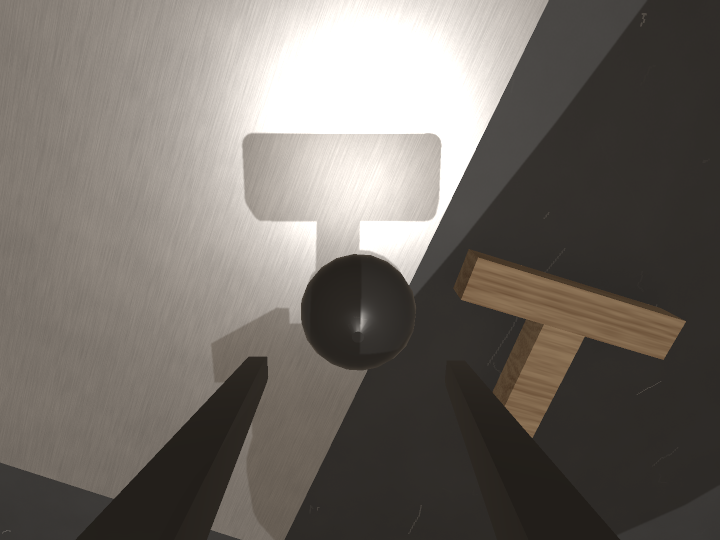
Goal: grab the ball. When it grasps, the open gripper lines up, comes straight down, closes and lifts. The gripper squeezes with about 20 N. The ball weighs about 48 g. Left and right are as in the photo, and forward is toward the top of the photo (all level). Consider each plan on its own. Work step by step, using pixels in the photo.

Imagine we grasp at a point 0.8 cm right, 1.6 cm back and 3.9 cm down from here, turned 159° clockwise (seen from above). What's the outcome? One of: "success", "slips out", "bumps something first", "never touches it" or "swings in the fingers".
Open fingertips: [312, 375] and [440, 333]
Their height above the table: 4.0 cm
Way in: clear.
The fingers overlap it by 1.0 cm from their tips.
They meet a corner or a slope.
That's too steep for friction to hold.
Answer: slips out

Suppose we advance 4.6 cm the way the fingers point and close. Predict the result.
Open fingertips: [290, 314] and [425, 316]
Their height above the table: 3.3 cm
Way in: clear.
The fingers overlap it by 2.1 cm from their tips.
Width at the pads: 5.1 cm
Once gripped, the pads press on it about 10° from head-on.
Weight: about 48 g
Center of mass: [358, 311], 0.1 cm horizontally from the middle of where it's gripped
The pads can hold that.
Answer: It's held firmly, and lifts cleanly.
